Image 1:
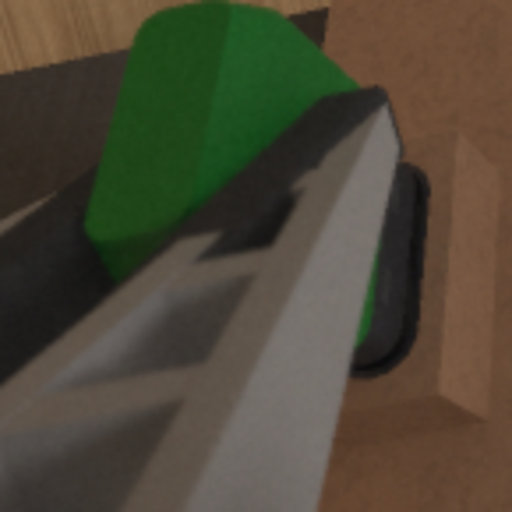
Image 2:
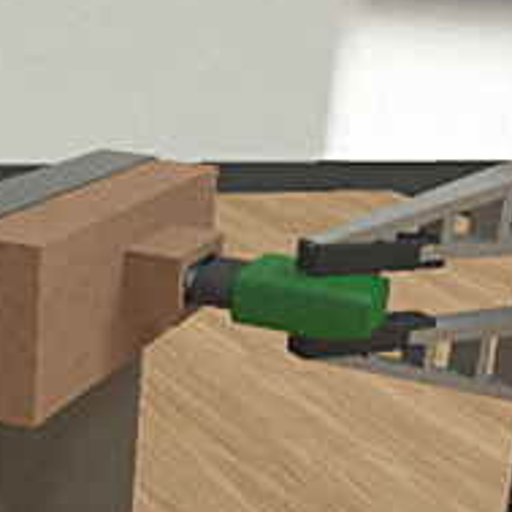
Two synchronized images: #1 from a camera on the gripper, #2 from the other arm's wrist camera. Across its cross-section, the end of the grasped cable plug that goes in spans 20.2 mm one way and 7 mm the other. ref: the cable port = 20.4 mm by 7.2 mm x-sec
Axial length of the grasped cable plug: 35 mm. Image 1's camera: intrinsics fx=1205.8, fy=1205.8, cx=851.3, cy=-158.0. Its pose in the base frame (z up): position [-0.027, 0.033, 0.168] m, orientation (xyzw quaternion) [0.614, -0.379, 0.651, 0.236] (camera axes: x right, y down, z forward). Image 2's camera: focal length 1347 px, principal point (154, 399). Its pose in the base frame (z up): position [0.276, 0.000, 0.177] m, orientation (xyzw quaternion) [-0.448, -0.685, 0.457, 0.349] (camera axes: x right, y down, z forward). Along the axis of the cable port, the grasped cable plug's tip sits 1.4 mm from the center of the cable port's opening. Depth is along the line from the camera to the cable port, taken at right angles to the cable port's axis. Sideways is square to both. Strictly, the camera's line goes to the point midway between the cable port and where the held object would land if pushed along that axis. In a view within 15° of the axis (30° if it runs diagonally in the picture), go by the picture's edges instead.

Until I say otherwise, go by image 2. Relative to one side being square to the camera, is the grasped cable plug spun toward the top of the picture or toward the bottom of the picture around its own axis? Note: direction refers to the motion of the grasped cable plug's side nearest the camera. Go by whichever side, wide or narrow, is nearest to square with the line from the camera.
Down
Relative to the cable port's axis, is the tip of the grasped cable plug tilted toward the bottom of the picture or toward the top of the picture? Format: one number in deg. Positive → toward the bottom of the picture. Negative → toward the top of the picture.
0
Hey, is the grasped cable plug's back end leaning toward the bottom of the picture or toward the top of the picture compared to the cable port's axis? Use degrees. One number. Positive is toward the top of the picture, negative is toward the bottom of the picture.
0
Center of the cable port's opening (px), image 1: (383, 265)
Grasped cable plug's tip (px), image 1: (376, 261)
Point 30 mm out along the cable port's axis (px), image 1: (214, 146)
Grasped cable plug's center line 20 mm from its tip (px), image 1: (269, 186)
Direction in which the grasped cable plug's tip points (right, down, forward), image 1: [0.16, 0.60, 0.78]
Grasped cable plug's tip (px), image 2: (207, 279)
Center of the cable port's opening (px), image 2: (200, 278)
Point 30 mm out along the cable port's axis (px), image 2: (344, 301)
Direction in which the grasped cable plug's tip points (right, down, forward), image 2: [-0.93, -0.19, 0.31]
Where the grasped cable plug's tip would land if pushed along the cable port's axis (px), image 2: (201, 278)
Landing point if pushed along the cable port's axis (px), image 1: (383, 265)
